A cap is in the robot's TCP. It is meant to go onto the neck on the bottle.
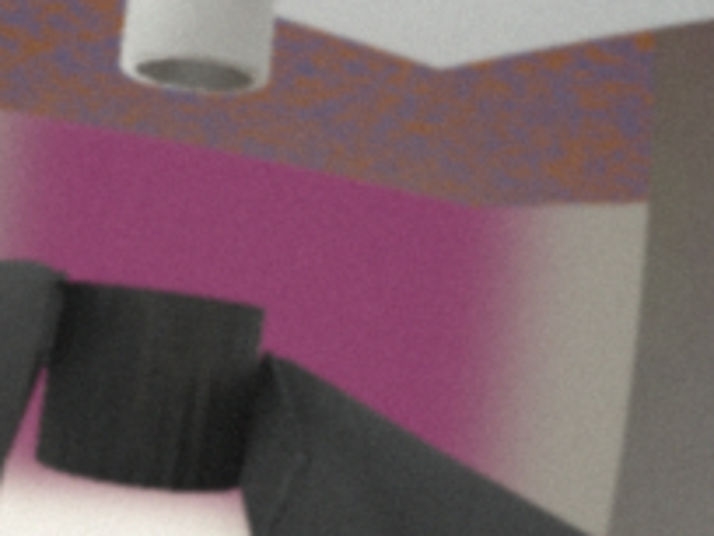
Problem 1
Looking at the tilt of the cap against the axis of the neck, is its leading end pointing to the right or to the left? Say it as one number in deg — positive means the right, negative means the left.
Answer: +1
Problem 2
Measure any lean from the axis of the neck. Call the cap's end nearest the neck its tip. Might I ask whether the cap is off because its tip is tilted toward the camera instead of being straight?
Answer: No
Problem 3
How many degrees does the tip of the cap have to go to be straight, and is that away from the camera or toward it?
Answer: 2°, toward the camera
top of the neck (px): [194, 75]
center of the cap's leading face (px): [161, 294]
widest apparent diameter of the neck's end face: 147 px
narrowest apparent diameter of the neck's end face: 36 px
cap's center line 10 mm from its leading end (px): [148, 392]
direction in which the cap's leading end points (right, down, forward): [0.13, -0.99, -0.02]
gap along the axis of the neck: 23.0 mm
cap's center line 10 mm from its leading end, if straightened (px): [150, 392]
